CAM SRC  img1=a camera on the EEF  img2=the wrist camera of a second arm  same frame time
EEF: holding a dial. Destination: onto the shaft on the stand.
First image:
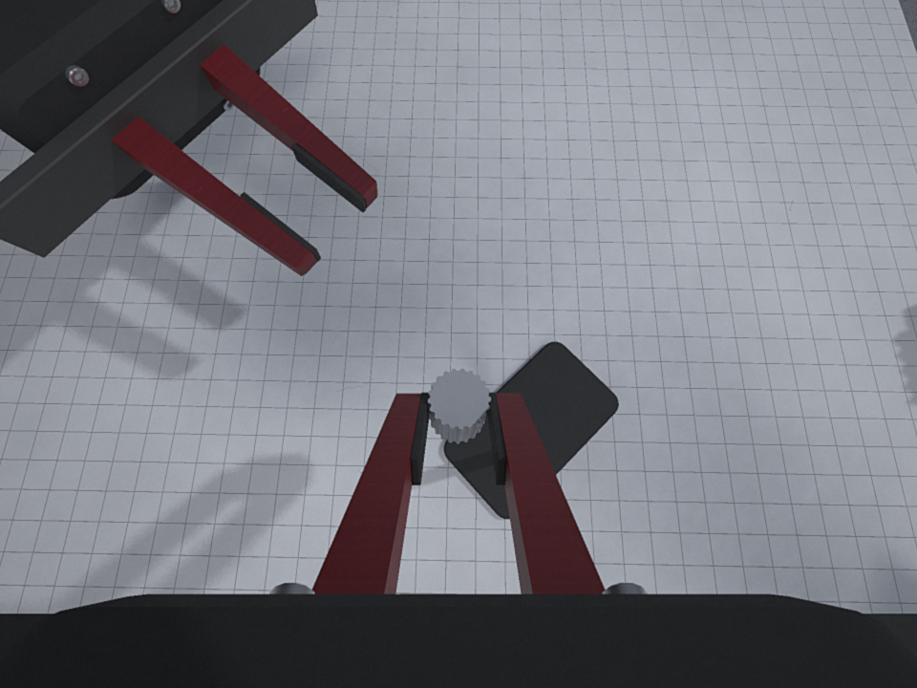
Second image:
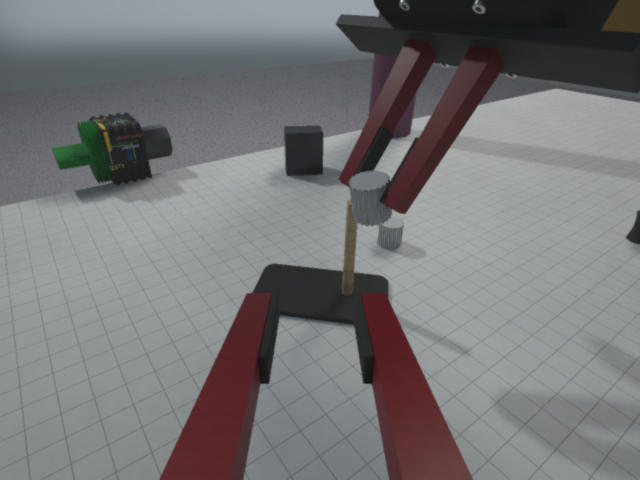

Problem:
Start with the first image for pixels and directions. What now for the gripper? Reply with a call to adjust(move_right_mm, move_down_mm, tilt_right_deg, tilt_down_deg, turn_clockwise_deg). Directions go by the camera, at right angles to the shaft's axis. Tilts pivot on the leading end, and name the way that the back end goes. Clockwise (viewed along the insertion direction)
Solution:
adjust(25.3, 11.3, -3, 11, 0)
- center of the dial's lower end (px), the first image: (456, 415)
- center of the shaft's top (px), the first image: (536, 453)
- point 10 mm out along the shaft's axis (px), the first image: (542, 453)
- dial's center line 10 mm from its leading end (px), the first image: (458, 406)
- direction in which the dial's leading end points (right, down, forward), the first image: [-0.04, 0.44, 0.90]
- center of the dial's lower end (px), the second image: (372, 215)
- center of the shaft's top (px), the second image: (353, 201)
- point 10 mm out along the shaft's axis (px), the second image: (354, 183)
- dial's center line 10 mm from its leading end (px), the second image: (370, 195)
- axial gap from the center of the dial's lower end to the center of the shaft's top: 7 mm
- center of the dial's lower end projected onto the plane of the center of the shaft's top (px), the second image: (371, 228)
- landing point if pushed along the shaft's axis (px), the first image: (456, 417)
